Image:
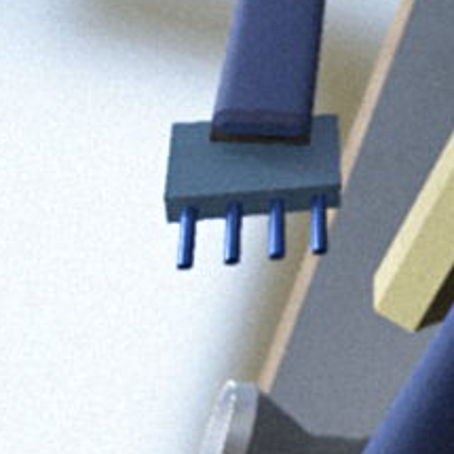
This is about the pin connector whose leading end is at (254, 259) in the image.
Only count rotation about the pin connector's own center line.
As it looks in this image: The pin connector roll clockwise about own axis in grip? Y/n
No
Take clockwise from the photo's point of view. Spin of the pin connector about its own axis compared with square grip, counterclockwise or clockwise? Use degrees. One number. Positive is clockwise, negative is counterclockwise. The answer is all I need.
-4
